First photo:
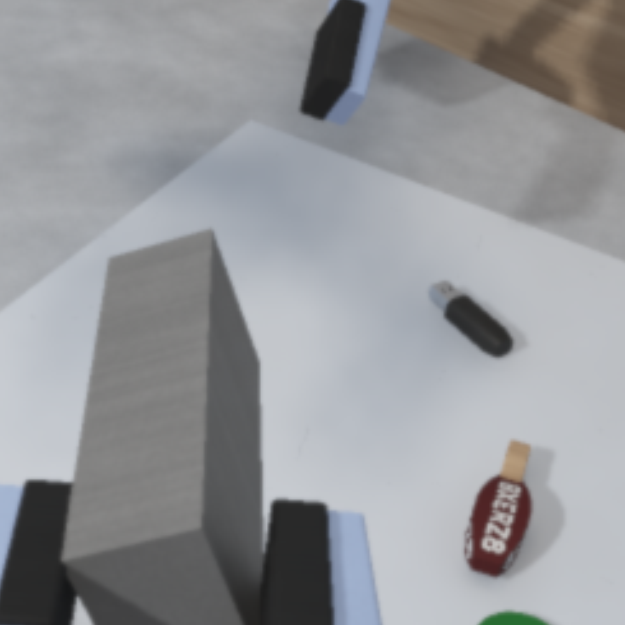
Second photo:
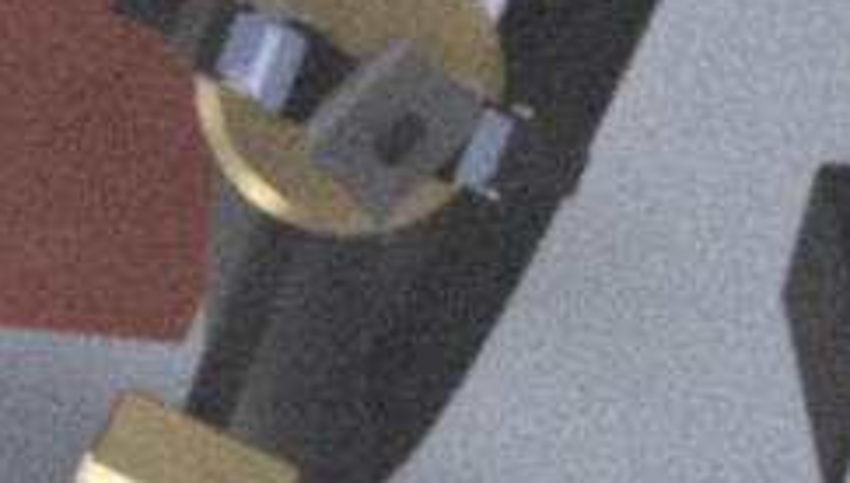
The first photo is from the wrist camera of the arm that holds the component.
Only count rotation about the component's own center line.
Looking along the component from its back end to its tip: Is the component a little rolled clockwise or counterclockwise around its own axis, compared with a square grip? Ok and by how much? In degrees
Counterclockwise, 22°

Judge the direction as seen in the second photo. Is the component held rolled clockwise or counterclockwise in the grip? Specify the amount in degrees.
Clockwise, 22°

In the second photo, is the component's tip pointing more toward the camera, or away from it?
Toward

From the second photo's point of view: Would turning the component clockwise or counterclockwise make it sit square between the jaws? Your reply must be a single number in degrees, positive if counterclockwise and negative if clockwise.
22
